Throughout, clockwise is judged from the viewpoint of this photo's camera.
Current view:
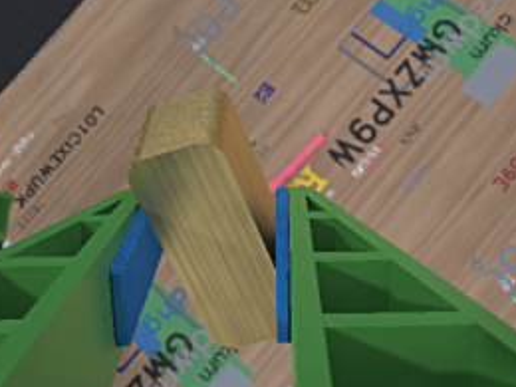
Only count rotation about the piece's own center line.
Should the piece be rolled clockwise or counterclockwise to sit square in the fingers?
Clockwise
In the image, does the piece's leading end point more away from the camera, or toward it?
Away
